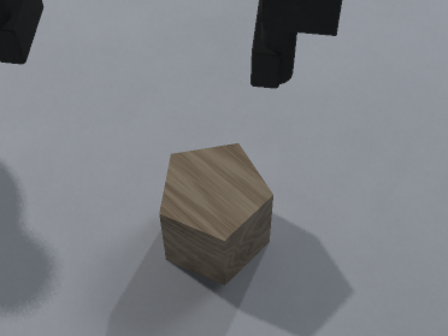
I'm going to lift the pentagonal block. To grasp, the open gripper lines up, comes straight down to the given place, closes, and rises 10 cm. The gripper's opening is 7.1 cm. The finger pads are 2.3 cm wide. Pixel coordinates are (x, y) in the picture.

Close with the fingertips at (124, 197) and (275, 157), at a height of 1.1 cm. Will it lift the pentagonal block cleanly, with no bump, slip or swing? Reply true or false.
true
